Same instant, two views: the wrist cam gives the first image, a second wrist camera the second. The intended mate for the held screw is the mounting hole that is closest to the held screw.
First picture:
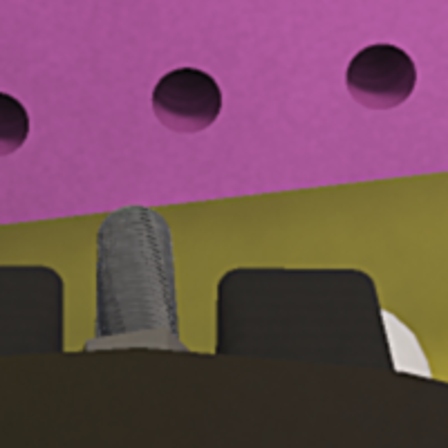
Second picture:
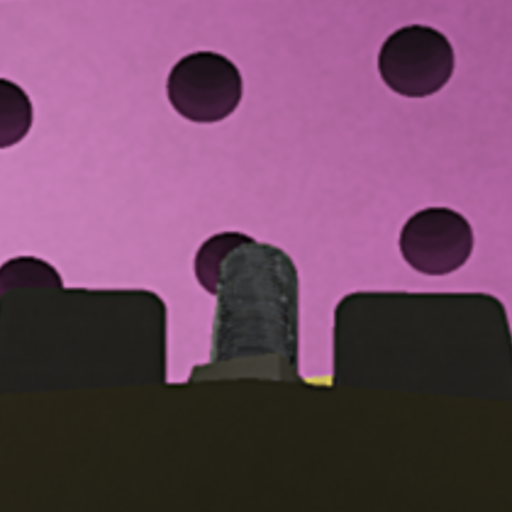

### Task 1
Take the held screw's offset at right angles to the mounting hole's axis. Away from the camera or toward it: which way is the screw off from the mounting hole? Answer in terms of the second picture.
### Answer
away
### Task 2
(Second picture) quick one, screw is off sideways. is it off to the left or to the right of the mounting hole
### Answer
to the right
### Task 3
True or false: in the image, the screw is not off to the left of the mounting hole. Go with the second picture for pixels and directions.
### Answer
True
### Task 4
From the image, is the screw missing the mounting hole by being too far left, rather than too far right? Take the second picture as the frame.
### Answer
No
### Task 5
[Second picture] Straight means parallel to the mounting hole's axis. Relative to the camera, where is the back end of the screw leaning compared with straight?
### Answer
Toward the camera
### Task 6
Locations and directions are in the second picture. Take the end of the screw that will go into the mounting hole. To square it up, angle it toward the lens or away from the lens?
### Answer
Toward the lens
